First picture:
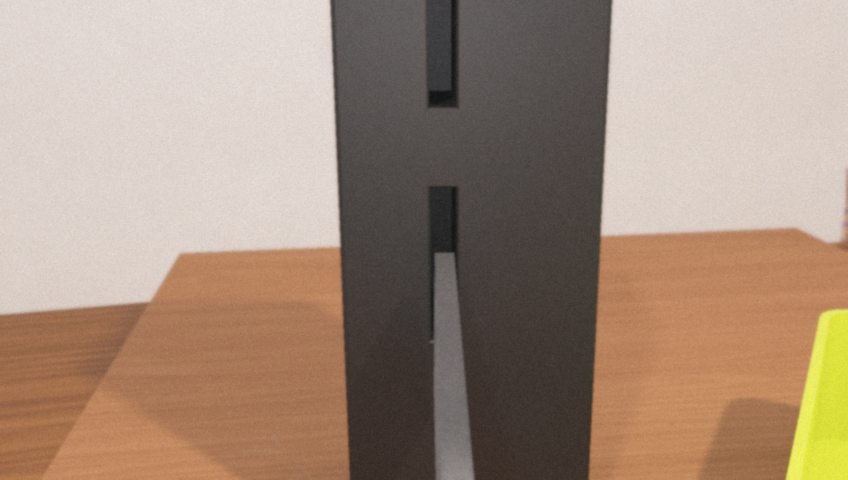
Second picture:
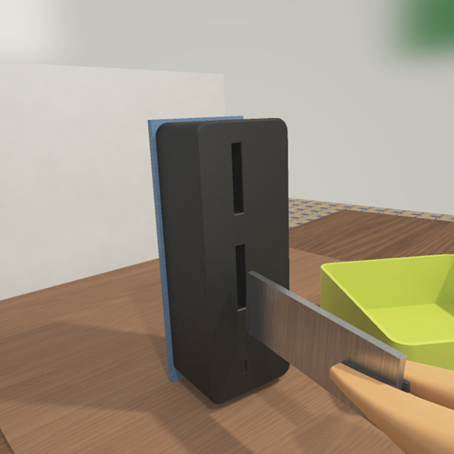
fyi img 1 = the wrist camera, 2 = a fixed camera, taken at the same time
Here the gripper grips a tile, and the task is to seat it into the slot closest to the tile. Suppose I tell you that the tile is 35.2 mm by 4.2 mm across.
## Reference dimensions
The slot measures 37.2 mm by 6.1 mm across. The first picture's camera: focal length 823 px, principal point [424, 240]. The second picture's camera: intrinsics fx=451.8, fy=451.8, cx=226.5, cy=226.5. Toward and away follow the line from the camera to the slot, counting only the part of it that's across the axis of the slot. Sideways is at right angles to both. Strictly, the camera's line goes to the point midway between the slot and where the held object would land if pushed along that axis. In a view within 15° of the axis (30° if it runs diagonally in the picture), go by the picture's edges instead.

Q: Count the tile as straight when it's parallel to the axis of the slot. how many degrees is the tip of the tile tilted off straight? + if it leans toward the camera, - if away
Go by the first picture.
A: +5°
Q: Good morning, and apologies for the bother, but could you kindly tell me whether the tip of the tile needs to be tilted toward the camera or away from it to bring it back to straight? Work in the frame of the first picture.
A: Away
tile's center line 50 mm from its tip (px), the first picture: [450, 457]
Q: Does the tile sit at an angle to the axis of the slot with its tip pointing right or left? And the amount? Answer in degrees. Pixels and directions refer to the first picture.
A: 0 deg
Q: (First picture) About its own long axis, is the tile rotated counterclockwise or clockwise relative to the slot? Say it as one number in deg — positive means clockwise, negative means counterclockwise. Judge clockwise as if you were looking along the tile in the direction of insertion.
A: 1
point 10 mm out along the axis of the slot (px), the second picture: [252, 282]
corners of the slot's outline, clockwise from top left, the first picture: [429, 188], [456, 188], [456, 340], [431, 341]
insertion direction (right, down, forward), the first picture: [0.00, -0.28, 0.96]
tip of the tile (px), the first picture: [443, 323]
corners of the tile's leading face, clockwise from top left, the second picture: [246, 272], [253, 270], [250, 328], [244, 330]
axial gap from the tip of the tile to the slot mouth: 6 mm
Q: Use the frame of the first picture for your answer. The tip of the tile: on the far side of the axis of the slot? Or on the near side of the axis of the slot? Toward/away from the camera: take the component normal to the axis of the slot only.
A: far side
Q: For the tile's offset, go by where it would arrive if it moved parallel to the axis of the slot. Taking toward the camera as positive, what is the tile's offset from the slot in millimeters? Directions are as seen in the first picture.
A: -12 mm
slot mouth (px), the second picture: [241, 277]
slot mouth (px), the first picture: [443, 266]
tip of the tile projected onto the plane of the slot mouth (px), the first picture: [443, 313]
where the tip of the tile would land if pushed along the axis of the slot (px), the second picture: [242, 297]
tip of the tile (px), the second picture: [248, 300]
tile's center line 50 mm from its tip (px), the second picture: [313, 342]
